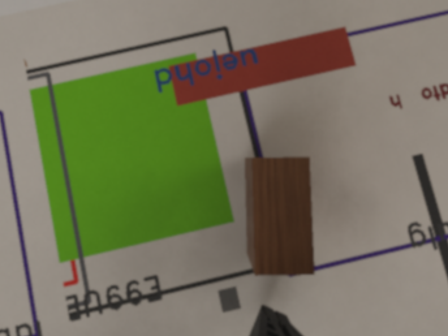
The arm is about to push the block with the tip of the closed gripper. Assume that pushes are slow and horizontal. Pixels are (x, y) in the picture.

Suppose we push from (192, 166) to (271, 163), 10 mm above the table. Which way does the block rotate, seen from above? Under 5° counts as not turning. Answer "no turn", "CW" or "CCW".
CW
